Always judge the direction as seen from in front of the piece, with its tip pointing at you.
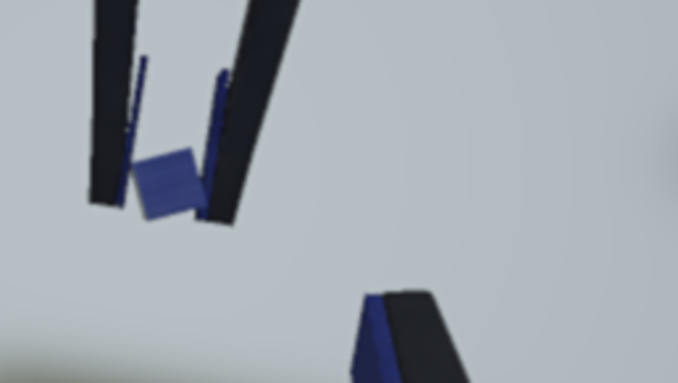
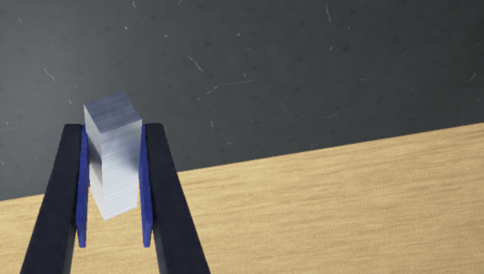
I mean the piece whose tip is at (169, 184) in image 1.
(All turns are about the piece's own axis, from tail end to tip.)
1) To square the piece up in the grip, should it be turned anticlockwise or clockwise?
clockwise
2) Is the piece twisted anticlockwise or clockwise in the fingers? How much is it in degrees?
24° anticlockwise
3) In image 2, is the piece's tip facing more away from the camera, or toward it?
toward
